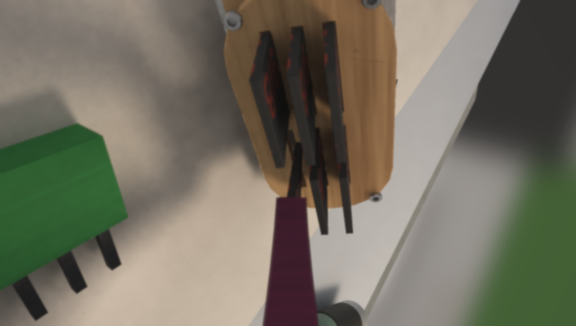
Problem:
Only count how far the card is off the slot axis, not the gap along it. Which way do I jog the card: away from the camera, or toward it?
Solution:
toward

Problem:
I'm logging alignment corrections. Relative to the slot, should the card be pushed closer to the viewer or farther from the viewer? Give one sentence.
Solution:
It should be pushed closer to the viewer.

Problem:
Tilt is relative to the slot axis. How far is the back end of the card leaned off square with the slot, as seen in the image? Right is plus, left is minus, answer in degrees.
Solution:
-4°

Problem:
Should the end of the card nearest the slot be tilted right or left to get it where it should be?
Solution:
left

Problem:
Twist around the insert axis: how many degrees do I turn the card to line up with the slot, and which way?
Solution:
11°, counterclockwise

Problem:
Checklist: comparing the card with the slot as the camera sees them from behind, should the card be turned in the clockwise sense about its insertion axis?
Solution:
No

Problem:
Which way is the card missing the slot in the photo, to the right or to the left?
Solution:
It's missing it to the right.

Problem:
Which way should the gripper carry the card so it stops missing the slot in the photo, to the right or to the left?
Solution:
It should carry it to the left.

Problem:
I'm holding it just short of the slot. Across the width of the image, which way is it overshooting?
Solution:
To the right.
